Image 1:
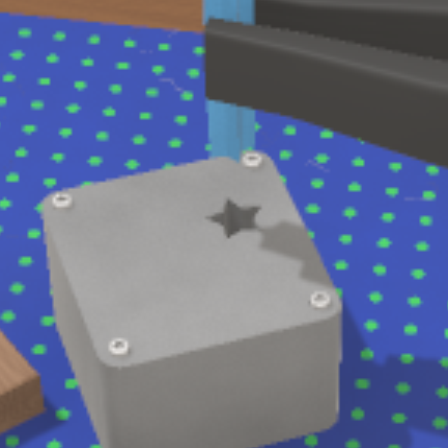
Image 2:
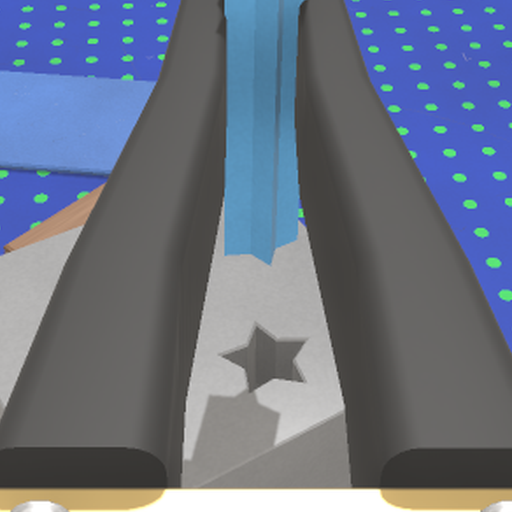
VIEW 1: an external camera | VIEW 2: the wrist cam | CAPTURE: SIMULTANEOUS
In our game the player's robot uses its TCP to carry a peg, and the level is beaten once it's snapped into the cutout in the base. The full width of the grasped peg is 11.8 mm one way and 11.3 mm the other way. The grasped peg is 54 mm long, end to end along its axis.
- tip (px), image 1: (229, 147)
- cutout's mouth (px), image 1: (236, 217)
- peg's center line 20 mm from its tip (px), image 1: (228, 82)
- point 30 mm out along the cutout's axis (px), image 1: (234, 127)
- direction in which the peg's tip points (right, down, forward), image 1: [-0.05, 0.64, 0.77]
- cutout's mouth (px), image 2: (267, 357)
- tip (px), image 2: (257, 239)
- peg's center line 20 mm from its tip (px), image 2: (259, 135)
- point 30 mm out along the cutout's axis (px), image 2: (271, 219)
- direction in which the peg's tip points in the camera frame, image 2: [-0.02, 0.84, 0.54]
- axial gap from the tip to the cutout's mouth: 25.2 mm
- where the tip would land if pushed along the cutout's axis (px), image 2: (254, 353)
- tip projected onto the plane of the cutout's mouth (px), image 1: (231, 222)
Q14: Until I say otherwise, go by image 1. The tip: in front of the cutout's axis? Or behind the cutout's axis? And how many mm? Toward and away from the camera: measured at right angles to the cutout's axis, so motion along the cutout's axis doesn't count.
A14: 1.8 mm in front
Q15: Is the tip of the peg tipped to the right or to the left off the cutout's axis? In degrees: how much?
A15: 0.0 degrees
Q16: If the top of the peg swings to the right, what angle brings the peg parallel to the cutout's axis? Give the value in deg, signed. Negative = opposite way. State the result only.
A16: 0.0
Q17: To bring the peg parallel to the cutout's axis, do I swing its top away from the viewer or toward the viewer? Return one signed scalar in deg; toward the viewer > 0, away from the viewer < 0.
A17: 0.0
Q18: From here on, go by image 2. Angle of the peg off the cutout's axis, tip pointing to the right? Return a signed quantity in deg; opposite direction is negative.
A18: 0.0
